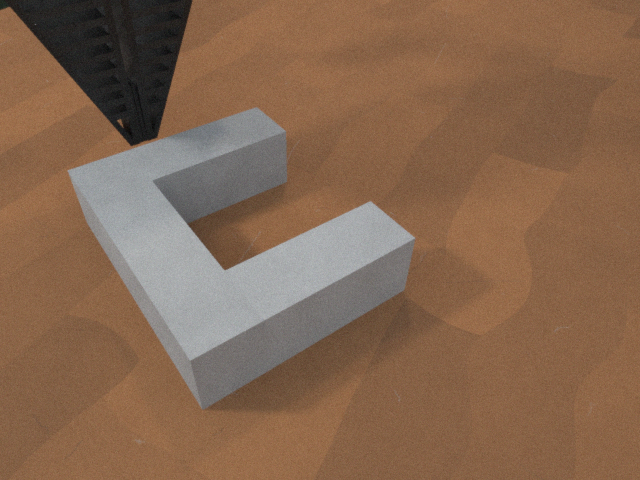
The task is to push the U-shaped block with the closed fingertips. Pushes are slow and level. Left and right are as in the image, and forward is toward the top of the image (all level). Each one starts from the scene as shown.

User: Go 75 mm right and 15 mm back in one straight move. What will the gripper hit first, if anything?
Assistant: The U-shaped block

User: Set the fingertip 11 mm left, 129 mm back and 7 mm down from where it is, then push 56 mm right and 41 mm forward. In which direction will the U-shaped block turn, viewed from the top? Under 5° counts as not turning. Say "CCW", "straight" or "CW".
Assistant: CCW

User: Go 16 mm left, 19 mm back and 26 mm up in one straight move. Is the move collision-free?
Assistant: Yes

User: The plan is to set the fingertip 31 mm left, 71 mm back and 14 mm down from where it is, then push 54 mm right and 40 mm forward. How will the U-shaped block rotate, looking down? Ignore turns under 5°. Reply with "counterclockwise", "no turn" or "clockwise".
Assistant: clockwise

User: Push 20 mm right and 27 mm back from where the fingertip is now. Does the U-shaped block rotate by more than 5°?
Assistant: No.

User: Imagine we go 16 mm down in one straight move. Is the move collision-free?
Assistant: Yes.
